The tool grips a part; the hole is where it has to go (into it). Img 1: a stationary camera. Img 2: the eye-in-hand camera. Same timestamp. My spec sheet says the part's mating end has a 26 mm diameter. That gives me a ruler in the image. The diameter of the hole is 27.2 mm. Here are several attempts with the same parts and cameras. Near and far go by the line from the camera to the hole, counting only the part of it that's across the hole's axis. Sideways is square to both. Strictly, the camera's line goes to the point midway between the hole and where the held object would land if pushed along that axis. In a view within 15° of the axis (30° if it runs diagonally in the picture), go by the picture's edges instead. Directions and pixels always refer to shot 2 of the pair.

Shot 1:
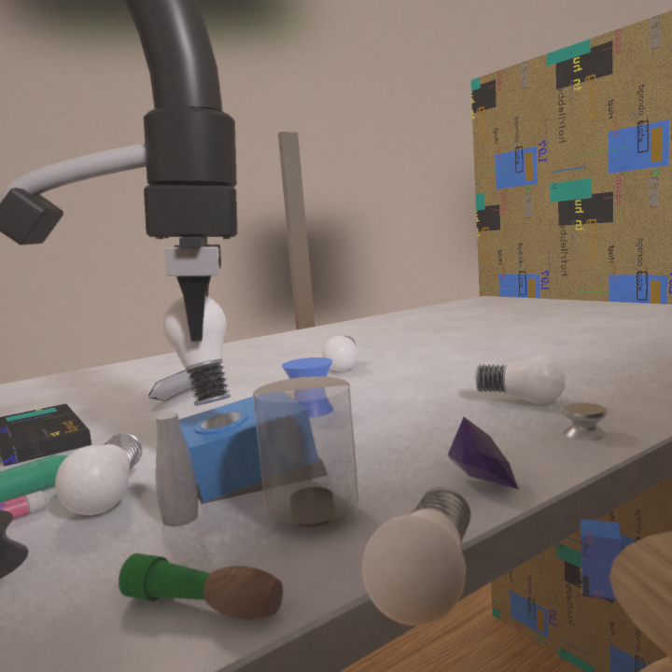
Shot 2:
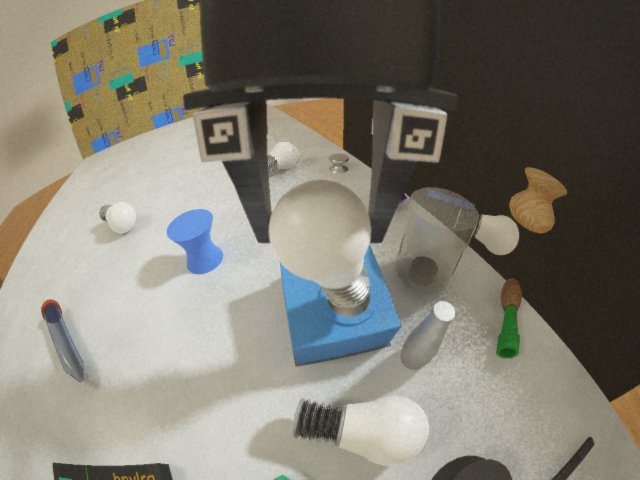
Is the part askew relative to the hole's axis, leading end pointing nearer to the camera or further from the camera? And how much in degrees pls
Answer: further, 5°
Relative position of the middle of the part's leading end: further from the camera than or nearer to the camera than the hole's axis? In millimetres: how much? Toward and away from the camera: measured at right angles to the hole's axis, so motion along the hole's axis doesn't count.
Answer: nearer, 2.4 mm
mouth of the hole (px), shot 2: [348, 297]

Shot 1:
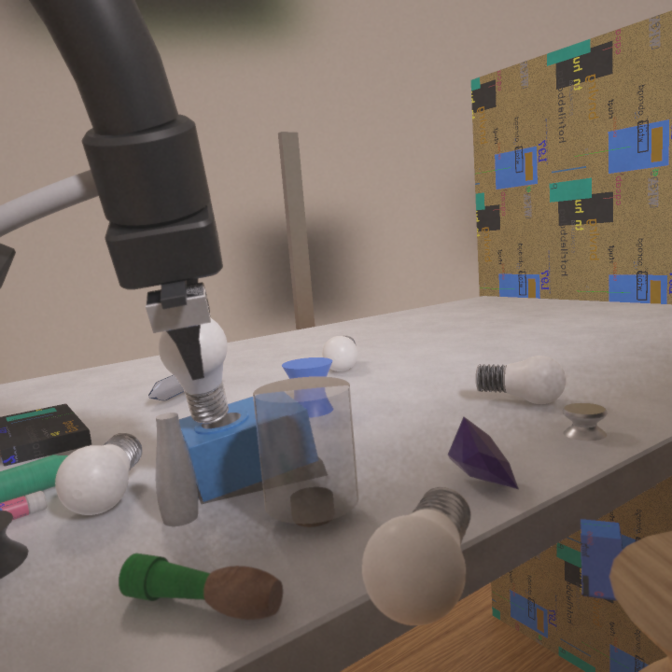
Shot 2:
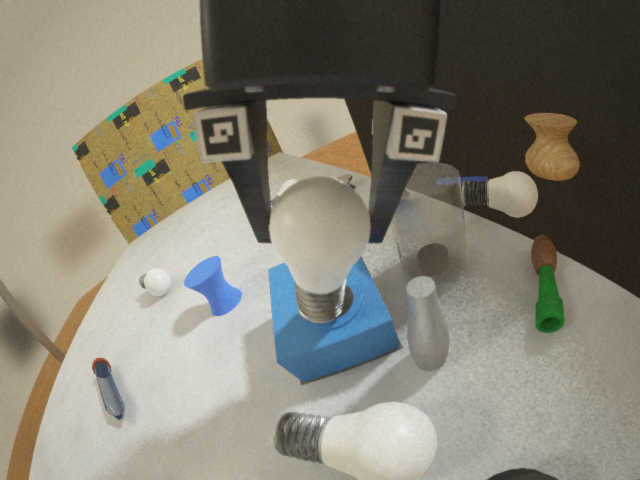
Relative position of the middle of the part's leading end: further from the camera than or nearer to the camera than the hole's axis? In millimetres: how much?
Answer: nearer, 3.6 mm
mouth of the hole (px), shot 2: [331, 300]

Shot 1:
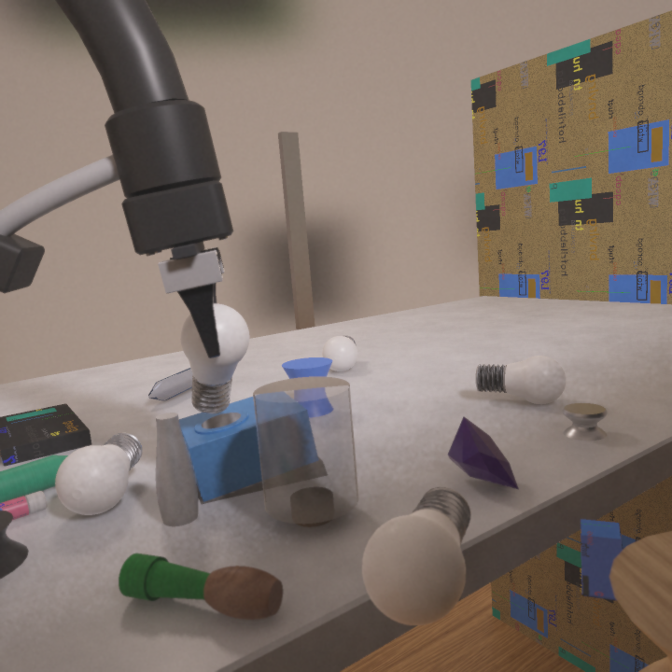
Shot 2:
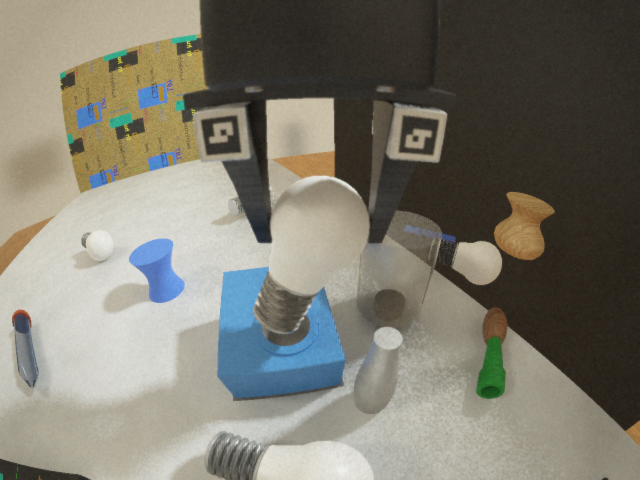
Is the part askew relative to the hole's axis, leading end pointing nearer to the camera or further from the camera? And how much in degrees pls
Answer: nearer, 11°
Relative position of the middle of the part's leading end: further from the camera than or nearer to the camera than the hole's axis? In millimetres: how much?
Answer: nearer, 2.9 mm
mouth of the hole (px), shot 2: [285, 325]

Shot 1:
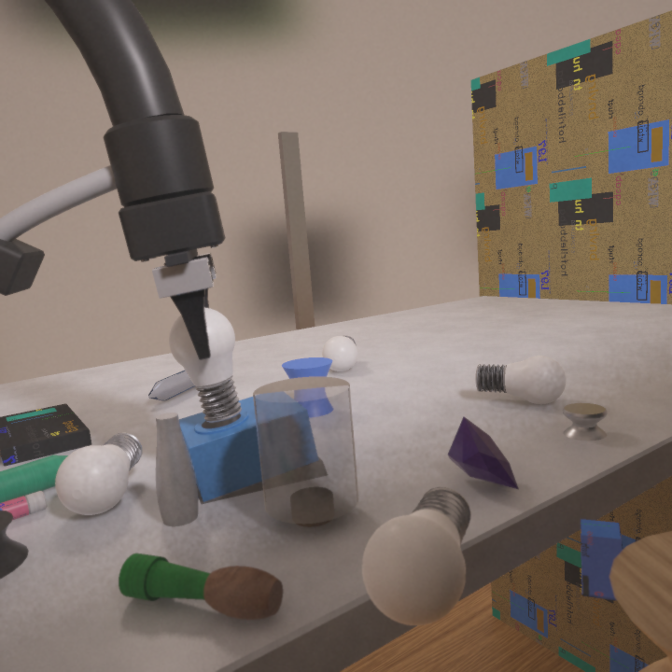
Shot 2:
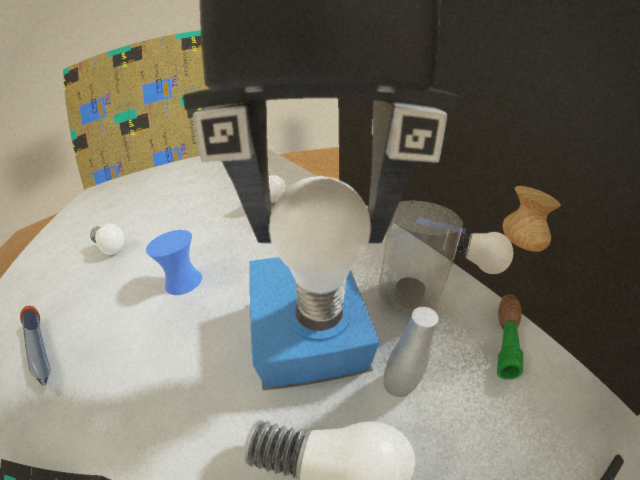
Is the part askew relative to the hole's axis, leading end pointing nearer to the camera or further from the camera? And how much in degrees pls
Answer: further, 1°
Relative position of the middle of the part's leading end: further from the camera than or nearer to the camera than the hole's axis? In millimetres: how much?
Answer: further, 2.6 mm
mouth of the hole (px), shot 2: [319, 310]
